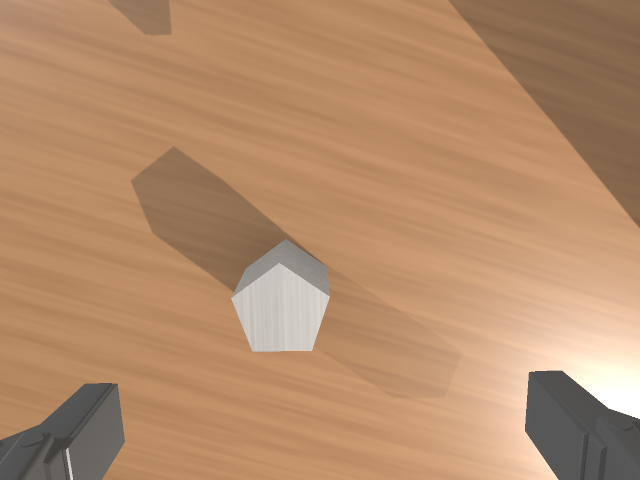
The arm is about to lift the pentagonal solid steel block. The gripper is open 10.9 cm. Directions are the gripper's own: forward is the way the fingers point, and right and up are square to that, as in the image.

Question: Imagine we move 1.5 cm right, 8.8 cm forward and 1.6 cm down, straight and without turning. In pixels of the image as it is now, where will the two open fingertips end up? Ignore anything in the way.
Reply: (233, 335) and (477, 328)

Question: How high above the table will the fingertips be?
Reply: 2.3 cm

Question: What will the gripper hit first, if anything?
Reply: Nothing

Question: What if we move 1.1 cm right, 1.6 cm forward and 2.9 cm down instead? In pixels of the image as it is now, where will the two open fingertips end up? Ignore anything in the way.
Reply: (187, 467) and (535, 457)

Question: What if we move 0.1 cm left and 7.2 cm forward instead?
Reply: (186, 314) and (451, 307)

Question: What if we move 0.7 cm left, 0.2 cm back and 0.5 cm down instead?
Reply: (94, 435) and (501, 424)

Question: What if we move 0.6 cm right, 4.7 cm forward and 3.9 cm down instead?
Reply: (195, 434) and (483, 426)
